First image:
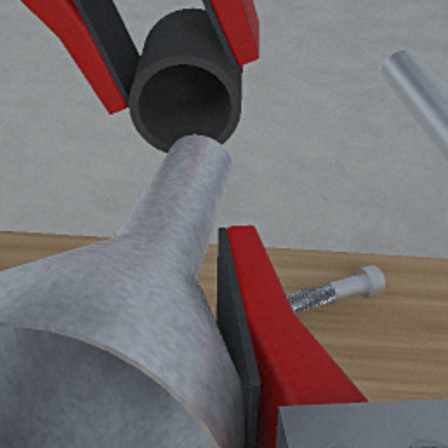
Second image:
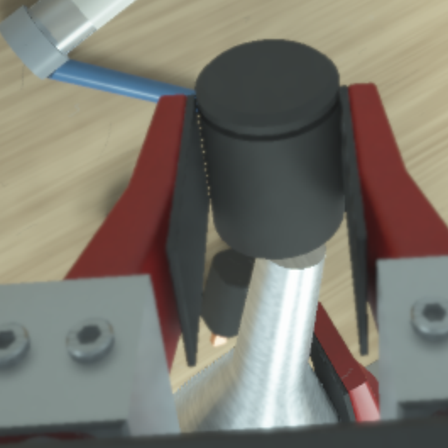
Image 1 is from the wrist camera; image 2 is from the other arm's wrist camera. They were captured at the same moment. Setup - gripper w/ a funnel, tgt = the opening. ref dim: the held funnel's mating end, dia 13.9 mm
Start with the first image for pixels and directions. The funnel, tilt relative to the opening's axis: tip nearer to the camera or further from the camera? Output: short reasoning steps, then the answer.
If it were straight, the funnel would be seen about 30° from end-on
It's seen about 36° from end-on
Its back end leans 36 - 30 = 6° further from the camera, so its tip points nearer to the camera
=> Nearer
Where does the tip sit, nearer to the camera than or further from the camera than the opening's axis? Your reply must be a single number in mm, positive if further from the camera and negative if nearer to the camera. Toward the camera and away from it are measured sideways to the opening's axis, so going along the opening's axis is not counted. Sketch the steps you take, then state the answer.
The first image: tip at (200,162), opening at (184,107)
The second image: tip at (293,244), opening at (278,209)
Let g be the gap along the axis, d the offset away from the first image's camera, and s the offset to the right in the first image
s ≈ 4.0 mm
In the first image it looks 9.0 mm out along the axis: 0.44 g + 0.9 d - 0.02 s = 9.0
In the second image it looks 6.0 mm out along the axis: 0.73 g - 0.61 d - 0.31 s = 6.0
Solving: g = 13.0 mm, d = 3.7 mm
=> 3.7
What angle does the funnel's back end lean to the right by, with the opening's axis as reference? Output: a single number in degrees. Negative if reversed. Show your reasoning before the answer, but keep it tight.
Tip at (200,162)
50 mm back along its center line: (102,370)
If it were straight, that would be at (178,362)
The difference has a component of 74.9 px to the left
At about 8.01 px/mm, that's 74.9 / 8.01 = 9.4 mm
Its back end leans asin(9.4 / 50) = 11° that way, so its tip points to the right
=> -11
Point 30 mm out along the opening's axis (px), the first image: (171,193)
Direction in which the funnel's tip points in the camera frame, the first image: [0.33, -0.51, 0.79]
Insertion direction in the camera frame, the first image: [0.14, -0.48, 0.87]
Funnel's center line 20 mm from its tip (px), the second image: (277,327)
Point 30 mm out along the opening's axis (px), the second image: (290,338)
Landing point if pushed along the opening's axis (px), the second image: (288,185)
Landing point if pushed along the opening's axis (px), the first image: (203,127)
